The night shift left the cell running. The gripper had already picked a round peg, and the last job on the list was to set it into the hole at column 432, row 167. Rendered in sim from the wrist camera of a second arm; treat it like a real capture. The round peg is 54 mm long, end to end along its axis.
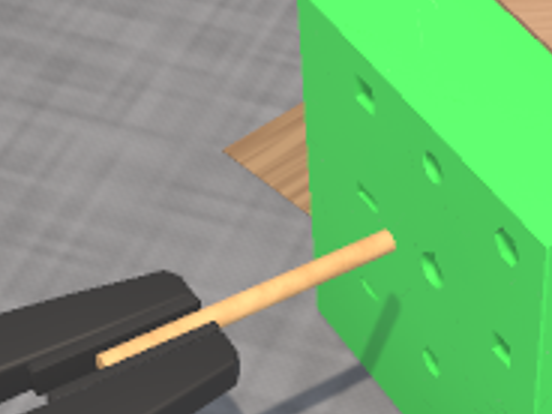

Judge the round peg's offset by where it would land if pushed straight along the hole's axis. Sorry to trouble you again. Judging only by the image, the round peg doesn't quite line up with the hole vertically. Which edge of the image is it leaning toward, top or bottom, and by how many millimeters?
Bottom, 8.4 mm
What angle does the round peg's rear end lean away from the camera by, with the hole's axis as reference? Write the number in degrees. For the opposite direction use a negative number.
-4
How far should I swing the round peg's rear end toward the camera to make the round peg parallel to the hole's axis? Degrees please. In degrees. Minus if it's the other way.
-4
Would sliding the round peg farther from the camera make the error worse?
Yes
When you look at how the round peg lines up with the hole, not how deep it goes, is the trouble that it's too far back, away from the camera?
Yes
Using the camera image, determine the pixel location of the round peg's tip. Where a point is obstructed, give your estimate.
(388, 240)
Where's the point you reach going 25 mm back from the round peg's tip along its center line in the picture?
(261, 296)
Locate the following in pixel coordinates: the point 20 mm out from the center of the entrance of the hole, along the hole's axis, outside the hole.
(328, 211)
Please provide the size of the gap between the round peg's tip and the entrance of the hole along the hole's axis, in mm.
8.9
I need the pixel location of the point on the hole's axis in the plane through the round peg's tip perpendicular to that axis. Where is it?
(386, 186)
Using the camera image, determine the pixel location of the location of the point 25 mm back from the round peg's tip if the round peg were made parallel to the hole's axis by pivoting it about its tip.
(258, 297)
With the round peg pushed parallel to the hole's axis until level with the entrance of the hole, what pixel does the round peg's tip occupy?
(432, 221)
